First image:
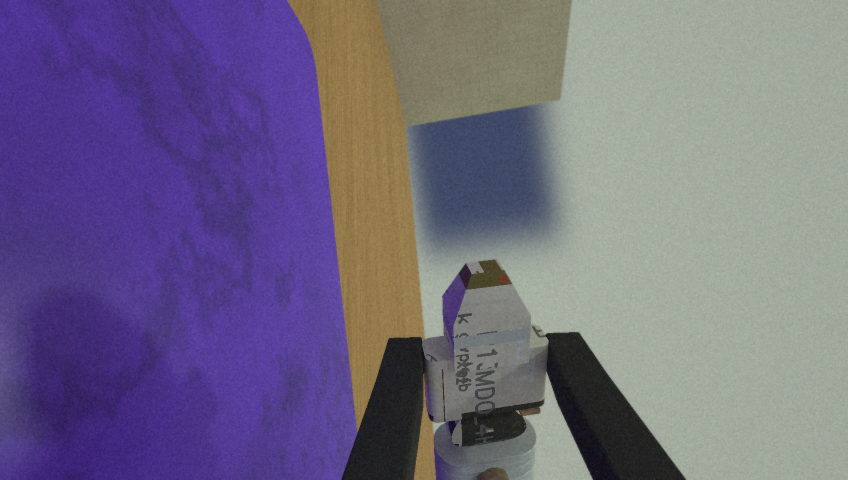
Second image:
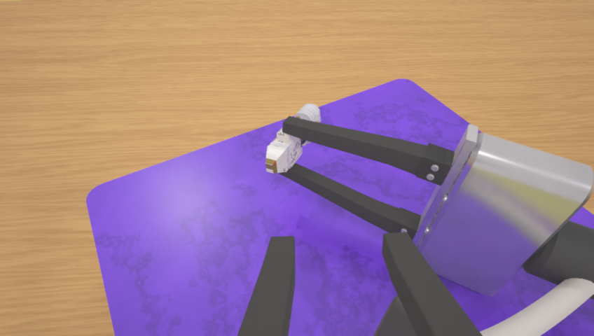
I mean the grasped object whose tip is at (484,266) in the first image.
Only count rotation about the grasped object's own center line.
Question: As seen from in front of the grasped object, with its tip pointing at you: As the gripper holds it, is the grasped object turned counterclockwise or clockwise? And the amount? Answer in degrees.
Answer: Counterclockwise, 9 deg

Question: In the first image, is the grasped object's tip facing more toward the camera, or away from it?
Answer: Toward

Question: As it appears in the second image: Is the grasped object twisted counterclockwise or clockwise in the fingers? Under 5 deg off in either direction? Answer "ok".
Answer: Counterclockwise

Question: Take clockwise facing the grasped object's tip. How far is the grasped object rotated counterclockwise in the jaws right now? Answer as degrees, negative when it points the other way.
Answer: 9

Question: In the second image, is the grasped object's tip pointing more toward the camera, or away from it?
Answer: Toward
